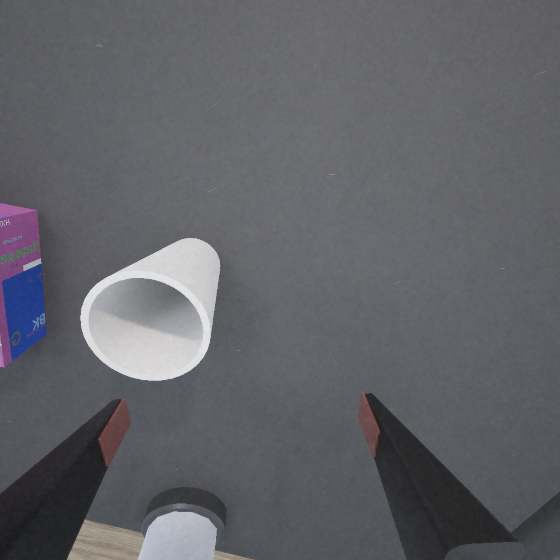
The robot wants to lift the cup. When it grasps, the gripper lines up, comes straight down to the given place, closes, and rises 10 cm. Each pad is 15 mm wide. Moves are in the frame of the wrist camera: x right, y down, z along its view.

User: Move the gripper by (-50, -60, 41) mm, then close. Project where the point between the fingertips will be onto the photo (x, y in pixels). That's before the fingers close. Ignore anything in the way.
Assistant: (170, 279)

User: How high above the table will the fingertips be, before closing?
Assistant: 54 mm

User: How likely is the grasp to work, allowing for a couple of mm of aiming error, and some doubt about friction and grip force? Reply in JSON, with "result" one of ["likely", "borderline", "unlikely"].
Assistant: {"result": "likely"}
